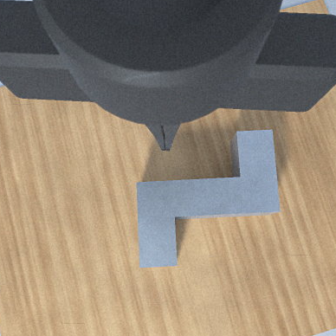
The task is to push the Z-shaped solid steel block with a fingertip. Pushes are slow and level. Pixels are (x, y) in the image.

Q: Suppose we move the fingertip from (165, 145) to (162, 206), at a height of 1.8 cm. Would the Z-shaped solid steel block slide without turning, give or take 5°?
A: No.
